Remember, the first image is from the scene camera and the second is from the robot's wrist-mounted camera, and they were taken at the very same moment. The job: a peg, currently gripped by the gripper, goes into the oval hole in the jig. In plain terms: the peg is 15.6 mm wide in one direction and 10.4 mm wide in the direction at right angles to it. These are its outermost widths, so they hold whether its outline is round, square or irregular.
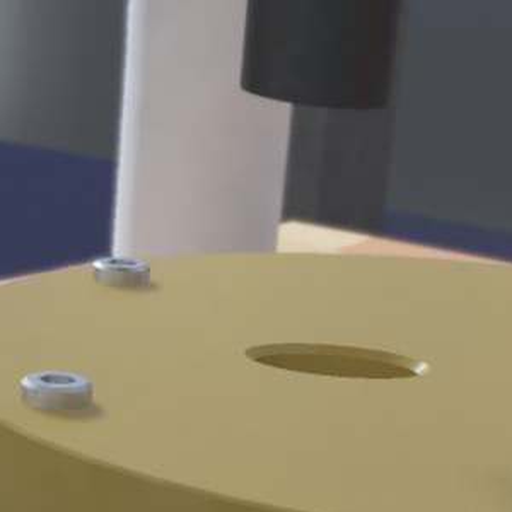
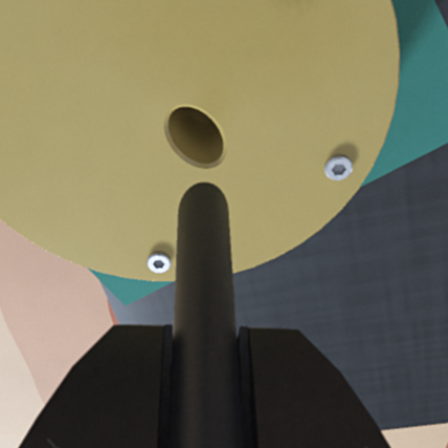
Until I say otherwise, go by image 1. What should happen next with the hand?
Tilt the peg's tail end 3 degrees to the far side, pivoting on its tip. Twist it 37 degrees counterclockwise, as seen from its tail end. Shift the peg 0.48 cm right. Then slide it straight in.
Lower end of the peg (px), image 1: (314, 94)
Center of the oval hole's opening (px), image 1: (336, 360)
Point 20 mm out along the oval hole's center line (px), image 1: (361, 148)
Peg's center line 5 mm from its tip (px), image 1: (320, 38)
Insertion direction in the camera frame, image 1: [-0.04, 0.93, 0.37]
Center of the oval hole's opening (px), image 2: (195, 137)
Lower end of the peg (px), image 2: (203, 215)
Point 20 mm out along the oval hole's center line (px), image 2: (190, 186)
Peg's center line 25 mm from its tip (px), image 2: (204, 294)
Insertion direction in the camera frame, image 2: [0.06, -0.65, 0.75]
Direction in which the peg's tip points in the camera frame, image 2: [0.01, -0.63, 0.77]
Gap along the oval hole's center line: 2.46 cm
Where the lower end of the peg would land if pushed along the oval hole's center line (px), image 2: (208, 152)
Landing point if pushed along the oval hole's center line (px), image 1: (286, 356)
